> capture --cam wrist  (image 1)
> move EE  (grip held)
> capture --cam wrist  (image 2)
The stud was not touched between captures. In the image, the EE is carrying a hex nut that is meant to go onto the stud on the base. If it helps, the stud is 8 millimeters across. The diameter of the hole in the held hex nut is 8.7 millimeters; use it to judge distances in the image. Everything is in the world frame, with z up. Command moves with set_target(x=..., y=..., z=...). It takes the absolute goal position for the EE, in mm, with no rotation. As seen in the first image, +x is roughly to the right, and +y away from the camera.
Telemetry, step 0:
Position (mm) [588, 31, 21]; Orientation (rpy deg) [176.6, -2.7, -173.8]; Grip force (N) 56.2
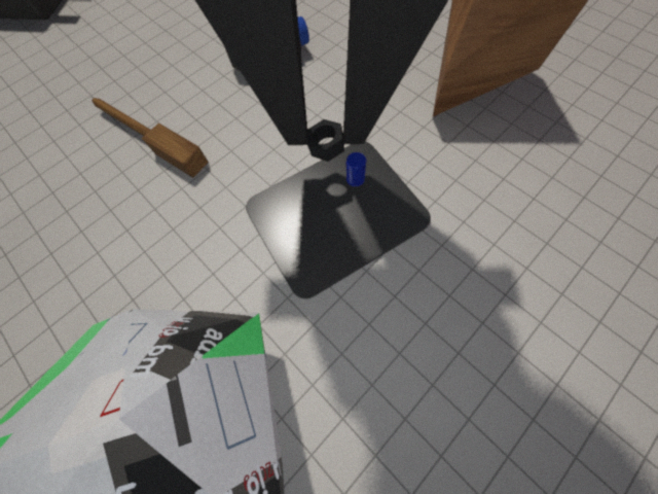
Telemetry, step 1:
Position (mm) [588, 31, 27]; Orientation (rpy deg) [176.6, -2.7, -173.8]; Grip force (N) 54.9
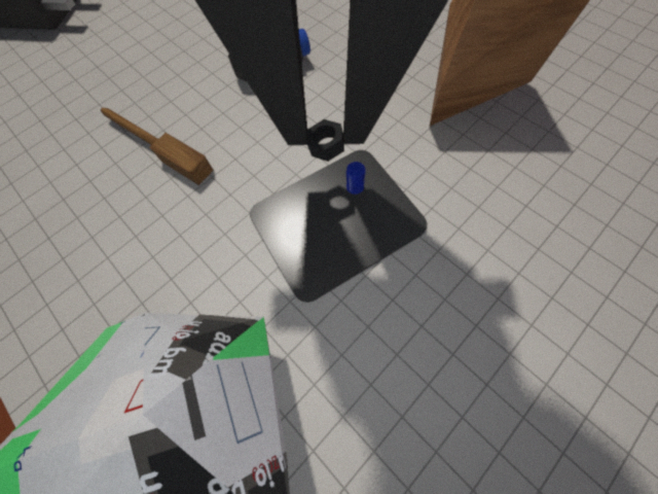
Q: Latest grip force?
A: 54.9 N

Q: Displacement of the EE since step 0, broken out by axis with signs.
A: [0, 0, 6]

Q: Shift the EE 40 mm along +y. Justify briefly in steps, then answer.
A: Now at [588, 31, 27]
Move by [0, 40, 0]
x: 588 + 0 = 588
y: 31 + 40 = 71
z: 27 + 0 = 27
=> set_target(x=588, y=71, z=27)
